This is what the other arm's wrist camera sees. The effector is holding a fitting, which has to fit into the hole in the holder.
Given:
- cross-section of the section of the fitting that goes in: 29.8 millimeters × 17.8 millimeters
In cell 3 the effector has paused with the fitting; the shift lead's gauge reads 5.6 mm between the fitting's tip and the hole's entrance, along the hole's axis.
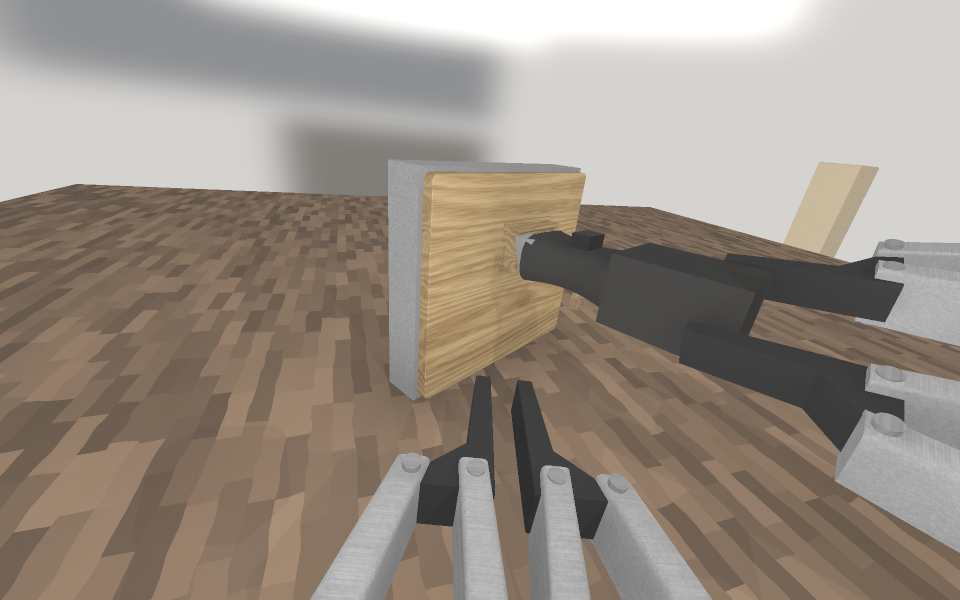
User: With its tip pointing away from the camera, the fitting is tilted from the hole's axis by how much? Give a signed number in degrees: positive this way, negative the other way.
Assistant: 2.4
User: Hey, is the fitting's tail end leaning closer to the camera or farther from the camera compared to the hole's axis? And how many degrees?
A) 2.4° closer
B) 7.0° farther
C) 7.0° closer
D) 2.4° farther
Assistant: A
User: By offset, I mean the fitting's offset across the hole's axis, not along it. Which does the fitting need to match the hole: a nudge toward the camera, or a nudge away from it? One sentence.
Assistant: It needs a nudge away from the camera.
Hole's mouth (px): [537, 248]
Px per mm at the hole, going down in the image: 2.0
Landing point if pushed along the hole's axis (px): [522, 248]
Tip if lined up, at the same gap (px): [547, 251]
